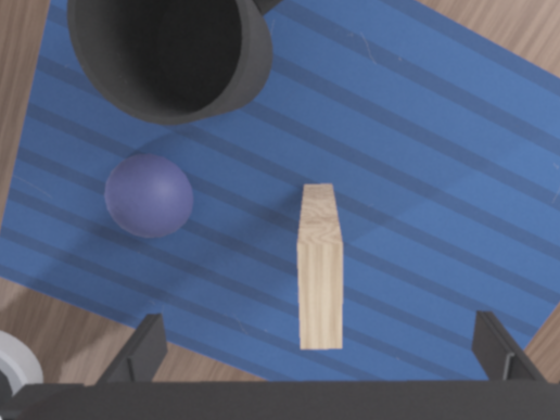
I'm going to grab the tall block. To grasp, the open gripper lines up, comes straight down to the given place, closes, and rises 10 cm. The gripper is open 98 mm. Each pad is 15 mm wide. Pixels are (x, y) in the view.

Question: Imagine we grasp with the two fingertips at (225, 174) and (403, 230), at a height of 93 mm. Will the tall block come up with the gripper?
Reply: No
